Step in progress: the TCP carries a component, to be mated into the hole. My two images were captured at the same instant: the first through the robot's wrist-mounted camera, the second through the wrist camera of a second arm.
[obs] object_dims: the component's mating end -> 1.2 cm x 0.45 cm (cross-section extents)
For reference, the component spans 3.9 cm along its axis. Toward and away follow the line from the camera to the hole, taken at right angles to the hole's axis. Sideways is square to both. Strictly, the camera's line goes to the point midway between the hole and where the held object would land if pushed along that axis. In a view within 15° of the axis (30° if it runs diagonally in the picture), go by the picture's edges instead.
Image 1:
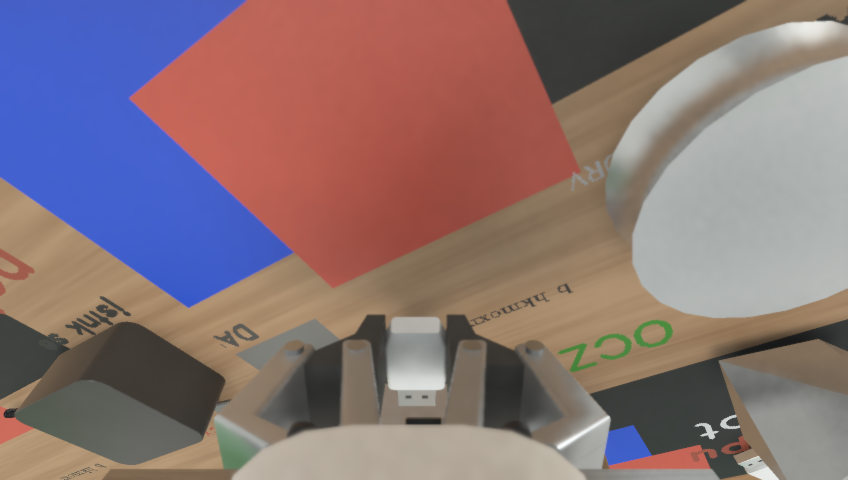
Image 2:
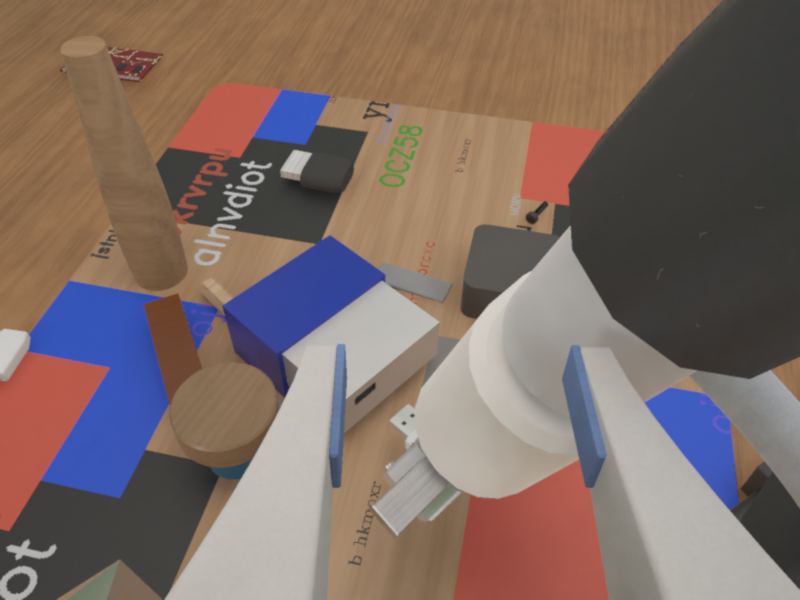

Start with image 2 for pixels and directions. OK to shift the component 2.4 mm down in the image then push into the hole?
Yes. It's already straight, so go ahead.
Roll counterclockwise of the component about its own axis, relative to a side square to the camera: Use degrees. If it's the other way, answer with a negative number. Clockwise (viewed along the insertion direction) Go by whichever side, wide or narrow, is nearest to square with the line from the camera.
-25
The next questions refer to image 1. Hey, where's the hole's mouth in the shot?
(423, 425)
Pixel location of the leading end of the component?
(417, 400)
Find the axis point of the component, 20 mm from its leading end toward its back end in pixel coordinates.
(416, 364)
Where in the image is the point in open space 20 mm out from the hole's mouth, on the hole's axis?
(423, 395)
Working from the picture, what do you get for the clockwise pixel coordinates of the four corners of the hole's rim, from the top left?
(406, 418), (441, 418), (441, 432), (406, 432)
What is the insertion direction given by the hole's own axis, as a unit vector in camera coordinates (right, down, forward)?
[0.00, 0.77, 0.64]
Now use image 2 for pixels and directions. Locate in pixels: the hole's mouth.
(365, 393)
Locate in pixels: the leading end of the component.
(398, 414)
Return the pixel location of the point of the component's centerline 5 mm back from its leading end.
(407, 421)
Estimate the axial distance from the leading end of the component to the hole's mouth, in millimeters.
18.8
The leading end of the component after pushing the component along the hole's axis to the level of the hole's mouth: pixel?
(368, 389)
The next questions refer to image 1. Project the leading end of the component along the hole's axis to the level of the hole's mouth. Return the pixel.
(417, 428)
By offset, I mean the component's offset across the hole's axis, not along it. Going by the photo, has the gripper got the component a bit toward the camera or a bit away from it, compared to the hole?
A bit toward the camera, 1.0 mm.
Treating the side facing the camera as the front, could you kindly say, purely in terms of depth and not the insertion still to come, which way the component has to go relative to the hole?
Toward the back
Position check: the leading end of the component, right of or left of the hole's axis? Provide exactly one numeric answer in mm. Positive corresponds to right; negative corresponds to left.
-2.2
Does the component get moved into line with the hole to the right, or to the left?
right
